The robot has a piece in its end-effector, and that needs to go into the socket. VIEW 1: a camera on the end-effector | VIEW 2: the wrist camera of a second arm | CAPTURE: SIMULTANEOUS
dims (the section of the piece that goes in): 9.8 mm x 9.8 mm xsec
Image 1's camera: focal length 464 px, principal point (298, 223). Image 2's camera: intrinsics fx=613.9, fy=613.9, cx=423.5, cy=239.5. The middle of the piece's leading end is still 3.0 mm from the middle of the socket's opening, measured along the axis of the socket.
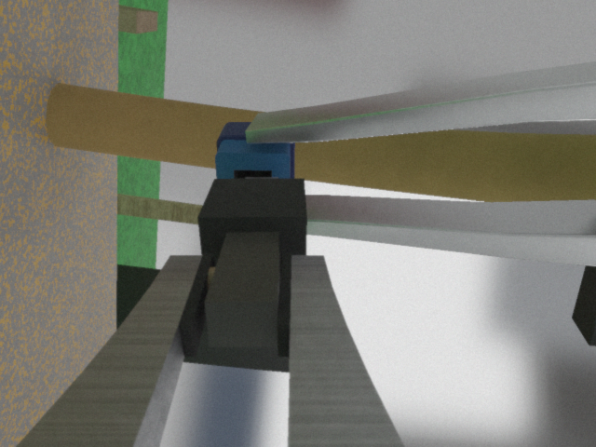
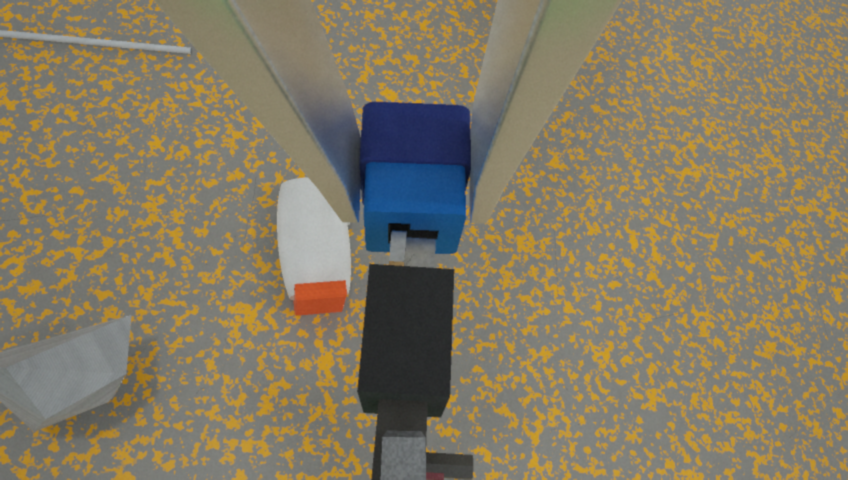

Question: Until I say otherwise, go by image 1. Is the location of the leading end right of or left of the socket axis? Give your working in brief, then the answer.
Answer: Leading end at (262, 191), socket at (253, 187)
Gap along the axis ≈ 3.0 mm
Pushed straight in, it lands at (263, 187)
Its miss has a component of 10.0 px right
Scale that way ≈ 3.25 px/mm
Offset = 10.0 / 3.25 = 3.1 mm
=> Right
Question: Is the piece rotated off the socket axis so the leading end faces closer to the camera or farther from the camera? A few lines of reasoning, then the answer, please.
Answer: Leading end at (262, 191)
50 mm back along its center line: (249, 282)
If it were straight, that would be at (246, 291)
The difference has a component of 9.1 px closer to the camera
At about 3.92 px/mm, that's 9.1 / 3.92 = 2.3 mm
Its back end leans asin(2.3 / 50) = 3° that way, so its leading end points farther from the camera
=> Farther
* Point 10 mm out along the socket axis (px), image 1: (250, 201)
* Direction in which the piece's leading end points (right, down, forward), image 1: [-0.01, -0.43, 0.90]
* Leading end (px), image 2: (413, 240)
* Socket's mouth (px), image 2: (413, 234)
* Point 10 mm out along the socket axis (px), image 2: (412, 274)
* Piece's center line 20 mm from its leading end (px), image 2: (408, 326)
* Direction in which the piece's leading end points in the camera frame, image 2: [0.05, -0.91, 0.42]
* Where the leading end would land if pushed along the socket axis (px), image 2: (413, 228)
